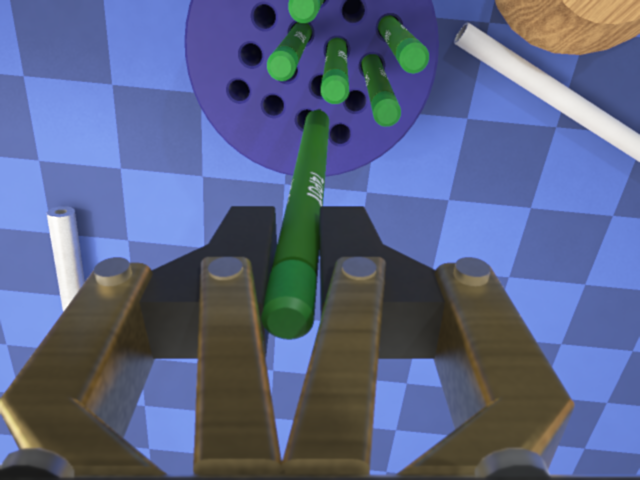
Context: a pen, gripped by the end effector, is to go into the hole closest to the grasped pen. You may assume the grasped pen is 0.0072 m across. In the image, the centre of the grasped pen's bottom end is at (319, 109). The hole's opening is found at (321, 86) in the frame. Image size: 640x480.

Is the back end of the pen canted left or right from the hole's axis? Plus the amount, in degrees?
0 degrees

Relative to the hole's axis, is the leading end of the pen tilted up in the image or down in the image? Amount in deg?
0 degrees

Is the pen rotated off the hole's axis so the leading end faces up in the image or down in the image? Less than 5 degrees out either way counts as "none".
none

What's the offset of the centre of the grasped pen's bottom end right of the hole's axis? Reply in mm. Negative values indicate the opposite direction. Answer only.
0.5

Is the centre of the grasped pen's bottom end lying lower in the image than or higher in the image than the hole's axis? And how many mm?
0.3 mm lower

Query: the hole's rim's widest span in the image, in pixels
22

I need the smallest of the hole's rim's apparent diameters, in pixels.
22

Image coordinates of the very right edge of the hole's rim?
(332, 86)

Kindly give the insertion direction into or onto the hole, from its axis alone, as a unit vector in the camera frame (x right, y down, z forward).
[0.05, -0.47, 0.88]

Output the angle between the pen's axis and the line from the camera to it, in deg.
14

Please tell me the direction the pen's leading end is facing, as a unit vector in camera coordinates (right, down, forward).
[0.05, -0.47, 0.88]

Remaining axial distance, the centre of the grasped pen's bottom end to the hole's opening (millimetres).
Hard to tell when looking along the axis: about 18 to 40 mm. A side view would settle it.

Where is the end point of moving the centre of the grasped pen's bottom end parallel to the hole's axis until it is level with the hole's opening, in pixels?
(322, 87)

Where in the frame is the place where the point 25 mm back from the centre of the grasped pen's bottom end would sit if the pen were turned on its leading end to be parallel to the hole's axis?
(316, 130)
